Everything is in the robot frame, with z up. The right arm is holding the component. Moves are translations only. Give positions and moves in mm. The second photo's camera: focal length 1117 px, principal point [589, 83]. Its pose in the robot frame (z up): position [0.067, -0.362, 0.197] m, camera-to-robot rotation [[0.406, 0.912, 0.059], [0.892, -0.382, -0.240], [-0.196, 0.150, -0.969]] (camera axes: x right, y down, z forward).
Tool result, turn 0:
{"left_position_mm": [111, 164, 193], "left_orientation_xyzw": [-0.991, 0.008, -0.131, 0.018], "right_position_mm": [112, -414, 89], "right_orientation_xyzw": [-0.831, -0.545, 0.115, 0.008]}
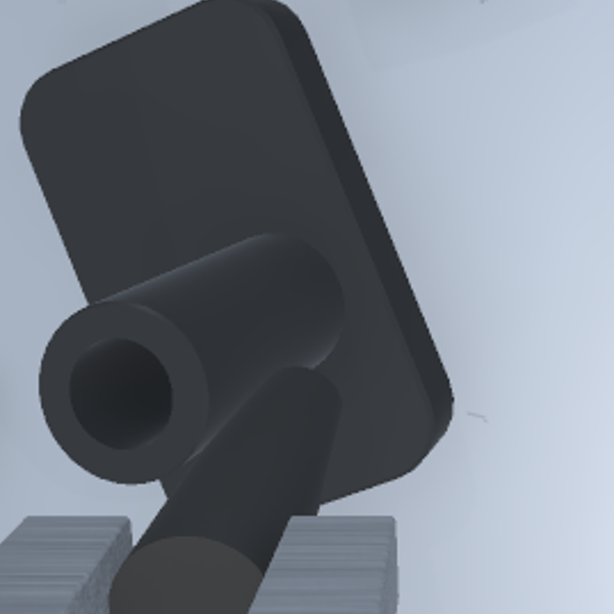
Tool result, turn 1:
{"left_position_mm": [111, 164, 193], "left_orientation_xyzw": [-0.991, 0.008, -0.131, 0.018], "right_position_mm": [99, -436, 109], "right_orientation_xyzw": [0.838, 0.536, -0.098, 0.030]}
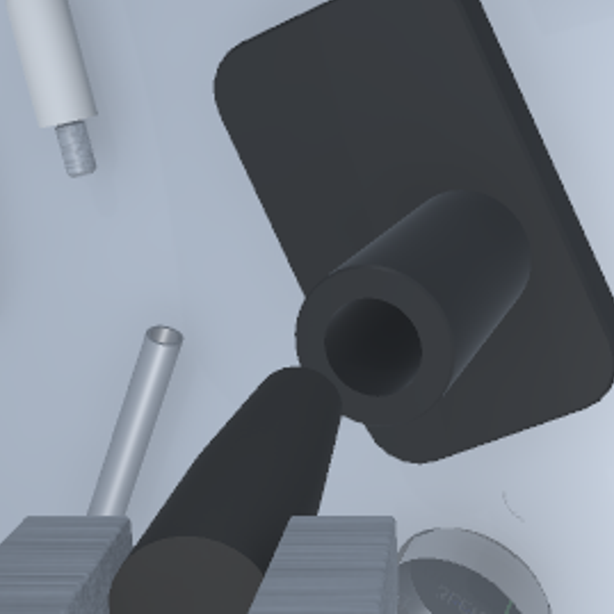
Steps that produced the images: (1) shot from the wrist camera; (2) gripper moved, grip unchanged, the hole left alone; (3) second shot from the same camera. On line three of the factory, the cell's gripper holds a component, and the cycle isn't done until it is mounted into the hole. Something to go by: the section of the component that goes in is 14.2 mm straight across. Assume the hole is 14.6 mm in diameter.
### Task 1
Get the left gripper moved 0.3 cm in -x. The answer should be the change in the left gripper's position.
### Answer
[-3, 0, 0]
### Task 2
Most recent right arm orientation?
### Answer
[0.838, 0.536, -0.098, 0.030]
